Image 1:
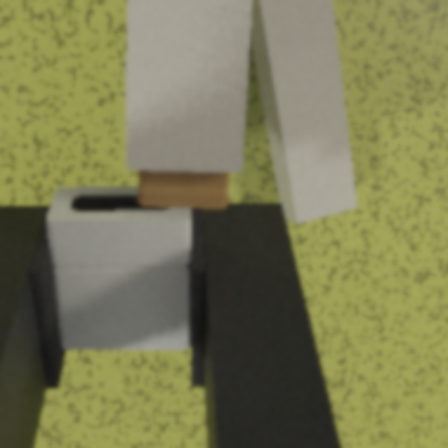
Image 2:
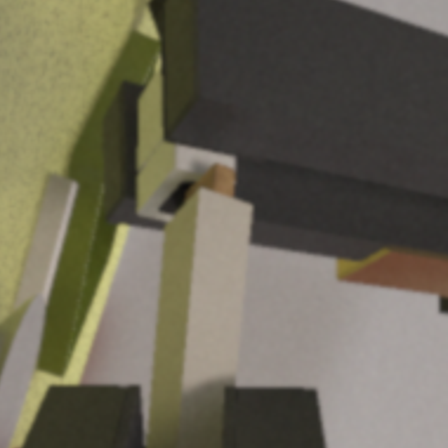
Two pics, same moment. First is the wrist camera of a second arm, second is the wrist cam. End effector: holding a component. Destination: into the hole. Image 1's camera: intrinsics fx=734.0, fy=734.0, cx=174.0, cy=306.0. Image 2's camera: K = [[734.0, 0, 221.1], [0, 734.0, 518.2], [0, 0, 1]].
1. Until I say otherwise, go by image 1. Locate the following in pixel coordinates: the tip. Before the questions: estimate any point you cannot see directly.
(183, 202)

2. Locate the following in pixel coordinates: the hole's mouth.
(121, 202)

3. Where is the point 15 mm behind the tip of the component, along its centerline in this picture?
(186, 100)

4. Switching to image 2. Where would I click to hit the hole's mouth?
(183, 199)

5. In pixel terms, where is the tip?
(209, 182)

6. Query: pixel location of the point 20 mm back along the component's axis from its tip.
(200, 289)

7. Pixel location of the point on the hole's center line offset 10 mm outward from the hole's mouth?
(182, 251)

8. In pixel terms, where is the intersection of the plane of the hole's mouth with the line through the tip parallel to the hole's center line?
(209, 179)

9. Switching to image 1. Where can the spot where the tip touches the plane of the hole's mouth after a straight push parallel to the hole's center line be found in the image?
(183, 205)

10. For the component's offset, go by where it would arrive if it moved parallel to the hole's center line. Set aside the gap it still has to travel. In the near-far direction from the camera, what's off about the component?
It's too near the camera.

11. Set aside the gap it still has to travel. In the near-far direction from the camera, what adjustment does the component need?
Move it farther from the camera.

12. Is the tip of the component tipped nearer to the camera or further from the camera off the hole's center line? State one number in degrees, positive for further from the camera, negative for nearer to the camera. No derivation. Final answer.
-5

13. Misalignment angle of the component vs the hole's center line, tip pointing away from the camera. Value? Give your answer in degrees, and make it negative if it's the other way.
-5

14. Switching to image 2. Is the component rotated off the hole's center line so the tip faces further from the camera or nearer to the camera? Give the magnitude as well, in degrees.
4° further

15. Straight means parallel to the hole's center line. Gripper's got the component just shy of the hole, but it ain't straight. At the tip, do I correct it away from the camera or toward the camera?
Toward

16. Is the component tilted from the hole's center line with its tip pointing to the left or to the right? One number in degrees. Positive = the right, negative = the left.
+4

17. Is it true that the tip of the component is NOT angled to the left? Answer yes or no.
yes
